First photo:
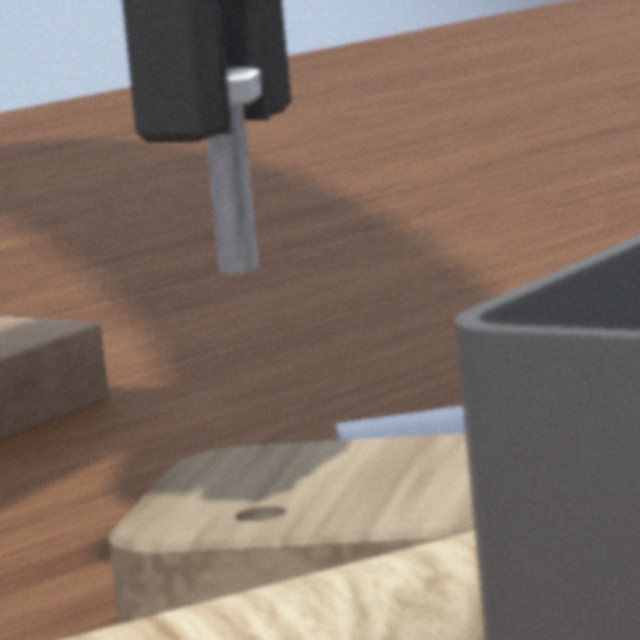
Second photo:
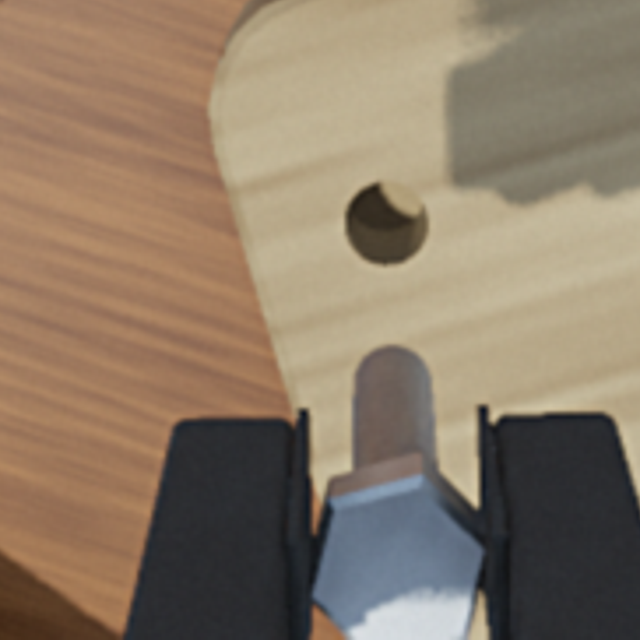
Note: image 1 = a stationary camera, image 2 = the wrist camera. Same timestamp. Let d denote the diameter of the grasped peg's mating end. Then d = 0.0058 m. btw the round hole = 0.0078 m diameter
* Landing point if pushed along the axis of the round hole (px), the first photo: [265, 513]
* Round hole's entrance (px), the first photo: [260, 513]
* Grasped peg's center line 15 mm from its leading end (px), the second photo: [395, 470]
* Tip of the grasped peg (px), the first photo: [239, 271]
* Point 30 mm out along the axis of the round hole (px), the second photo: [390, 339]
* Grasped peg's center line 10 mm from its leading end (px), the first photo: [232, 204]
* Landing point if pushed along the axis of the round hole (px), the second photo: [386, 231]
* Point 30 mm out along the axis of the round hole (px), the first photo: [239, 317]
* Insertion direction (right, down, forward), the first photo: [0.07, 0.98, 0.19]
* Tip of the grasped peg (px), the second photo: [392, 382]
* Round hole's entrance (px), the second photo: [386, 223]
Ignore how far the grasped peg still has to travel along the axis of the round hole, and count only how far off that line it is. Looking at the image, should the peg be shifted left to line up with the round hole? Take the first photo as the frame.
Yes
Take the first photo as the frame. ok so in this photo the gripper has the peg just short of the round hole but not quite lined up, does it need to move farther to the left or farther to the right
farther to the left
